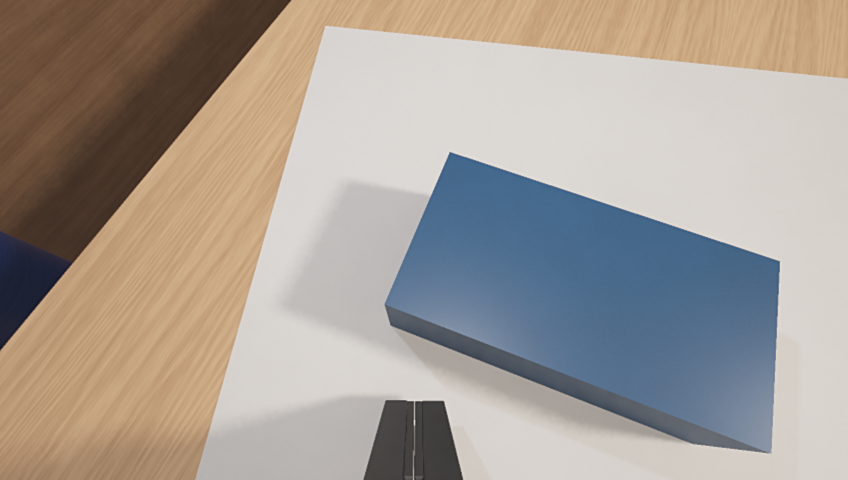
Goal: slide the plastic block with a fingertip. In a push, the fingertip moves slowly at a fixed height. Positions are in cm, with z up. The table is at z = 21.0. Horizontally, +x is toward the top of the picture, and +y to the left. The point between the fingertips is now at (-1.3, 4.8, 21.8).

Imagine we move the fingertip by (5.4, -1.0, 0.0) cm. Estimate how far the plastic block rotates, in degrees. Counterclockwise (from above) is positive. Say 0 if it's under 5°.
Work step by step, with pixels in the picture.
The push goes from (414, 432) to (441, 280).
In the picture, it goes mostly up.
The center of mass is at (569, 296). Projected to the push's height, it's at (560, 302).
The push's line passes left of the center of mass.
Pushing up, left of the center of mass, turns it clockwise.
Answer: -27
